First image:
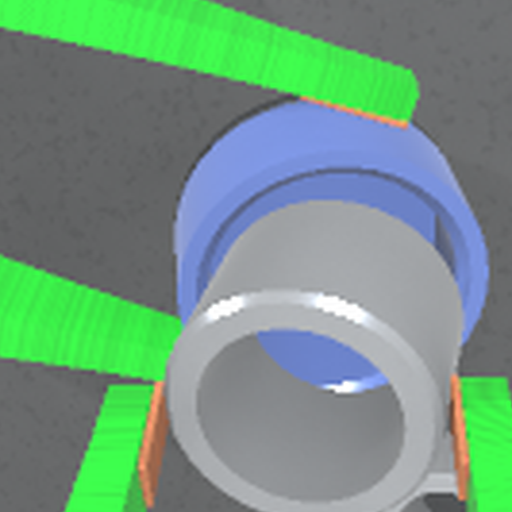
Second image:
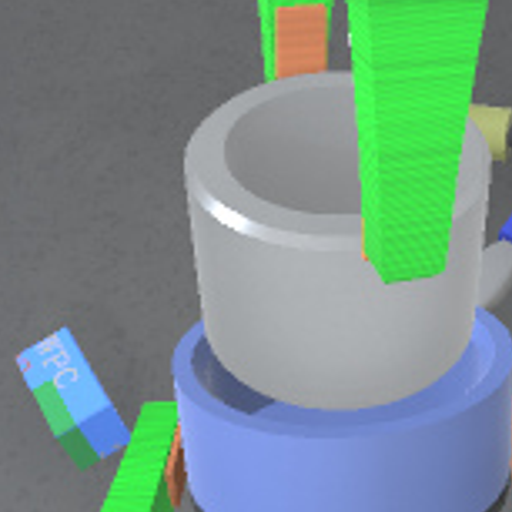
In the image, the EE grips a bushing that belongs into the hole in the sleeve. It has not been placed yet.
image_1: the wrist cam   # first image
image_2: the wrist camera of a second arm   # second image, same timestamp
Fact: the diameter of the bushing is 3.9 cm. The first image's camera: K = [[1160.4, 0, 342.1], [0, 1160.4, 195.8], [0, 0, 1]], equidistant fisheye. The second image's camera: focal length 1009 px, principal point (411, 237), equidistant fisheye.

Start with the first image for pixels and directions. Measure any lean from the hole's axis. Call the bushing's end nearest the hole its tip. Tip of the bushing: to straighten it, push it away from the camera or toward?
Toward
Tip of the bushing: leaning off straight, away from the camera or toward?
Away
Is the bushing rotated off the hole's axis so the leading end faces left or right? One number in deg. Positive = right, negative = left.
18
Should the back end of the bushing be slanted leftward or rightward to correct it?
It should be slanted rightward.
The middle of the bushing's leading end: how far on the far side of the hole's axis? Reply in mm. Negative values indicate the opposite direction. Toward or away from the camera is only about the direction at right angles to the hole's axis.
-1
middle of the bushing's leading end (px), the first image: (338, 313)
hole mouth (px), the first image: (335, 292)
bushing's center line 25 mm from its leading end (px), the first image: (303, 407)
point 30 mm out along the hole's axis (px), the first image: (364, 408)
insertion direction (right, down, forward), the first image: [-0.14, -0.47, 0.87]
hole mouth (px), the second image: (342, 347)
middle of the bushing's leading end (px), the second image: (338, 307)
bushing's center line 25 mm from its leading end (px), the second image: (337, 164)
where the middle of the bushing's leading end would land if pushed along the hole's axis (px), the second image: (340, 349)
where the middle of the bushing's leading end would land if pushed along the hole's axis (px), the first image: (332, 290)
